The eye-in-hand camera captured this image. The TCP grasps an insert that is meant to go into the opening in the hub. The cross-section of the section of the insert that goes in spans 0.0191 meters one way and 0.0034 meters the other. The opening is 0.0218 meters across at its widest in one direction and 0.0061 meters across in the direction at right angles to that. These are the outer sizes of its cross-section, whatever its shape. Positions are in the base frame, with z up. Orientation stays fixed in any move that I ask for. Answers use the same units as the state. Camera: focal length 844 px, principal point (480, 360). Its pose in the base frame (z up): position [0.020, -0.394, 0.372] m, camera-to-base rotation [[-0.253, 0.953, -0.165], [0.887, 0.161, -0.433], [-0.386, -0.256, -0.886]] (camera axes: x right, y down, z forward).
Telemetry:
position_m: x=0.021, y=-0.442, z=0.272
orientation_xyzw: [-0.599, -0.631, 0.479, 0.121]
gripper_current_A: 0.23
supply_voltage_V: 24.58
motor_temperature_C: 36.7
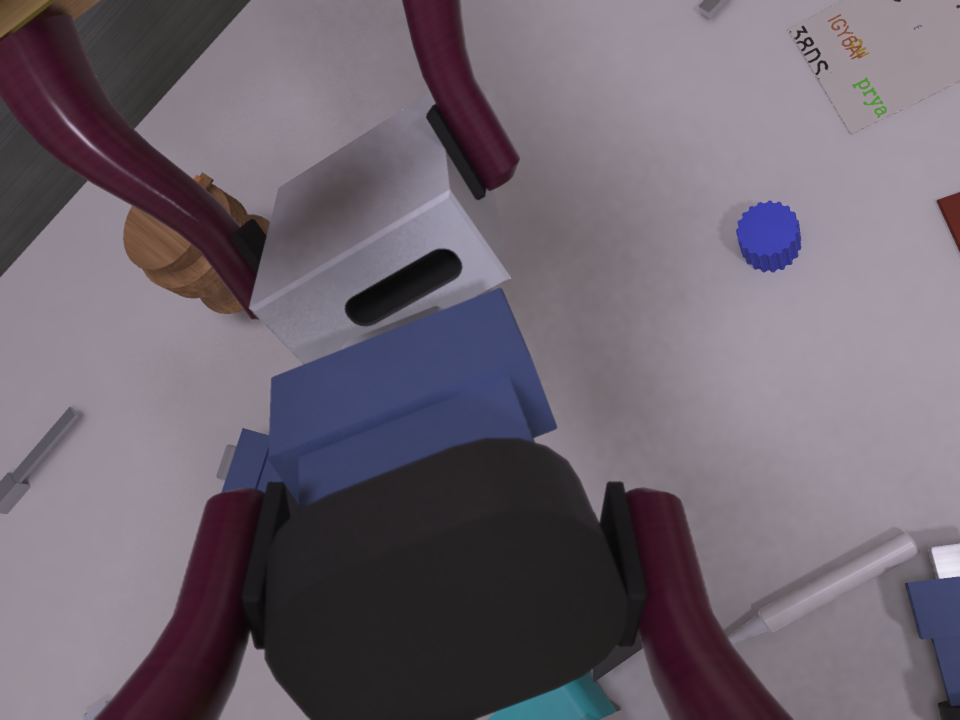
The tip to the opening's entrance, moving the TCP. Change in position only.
x=-0.007, y=0.000, z=0.001
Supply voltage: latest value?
24.58 V
